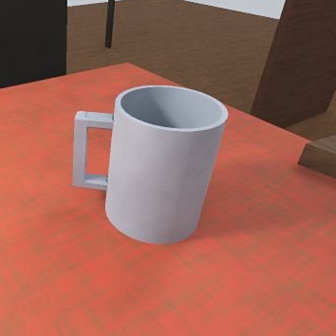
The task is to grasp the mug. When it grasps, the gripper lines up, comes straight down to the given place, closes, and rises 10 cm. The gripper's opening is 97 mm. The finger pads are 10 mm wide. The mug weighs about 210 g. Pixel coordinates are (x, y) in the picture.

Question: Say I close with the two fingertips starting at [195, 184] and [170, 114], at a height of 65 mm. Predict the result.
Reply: It's held firmly, and lifts cleanly.
